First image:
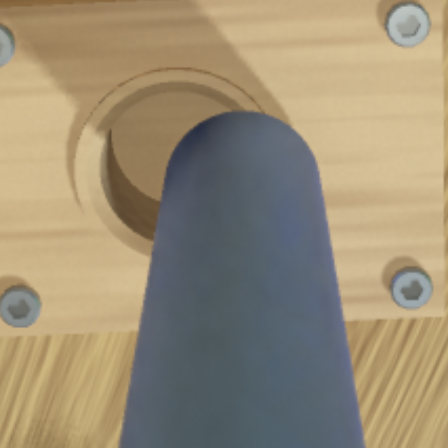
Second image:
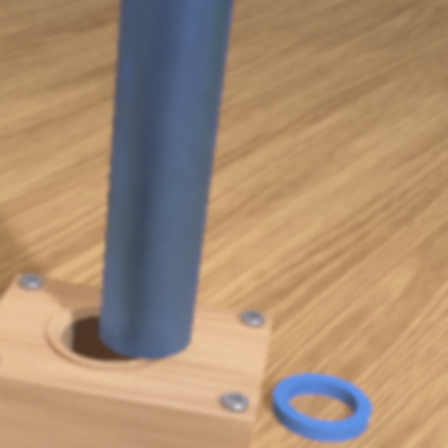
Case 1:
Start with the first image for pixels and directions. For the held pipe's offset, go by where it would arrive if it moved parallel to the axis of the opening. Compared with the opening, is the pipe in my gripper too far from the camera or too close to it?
It's too far from the camera.

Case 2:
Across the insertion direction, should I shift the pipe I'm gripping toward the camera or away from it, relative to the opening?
I should shift it toward the camera.

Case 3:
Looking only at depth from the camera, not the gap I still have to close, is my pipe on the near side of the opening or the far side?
It's on the far side.

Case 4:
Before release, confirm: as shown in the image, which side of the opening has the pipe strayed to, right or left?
Right

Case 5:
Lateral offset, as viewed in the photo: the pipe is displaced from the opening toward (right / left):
Right

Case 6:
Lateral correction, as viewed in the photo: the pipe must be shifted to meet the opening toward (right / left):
Left
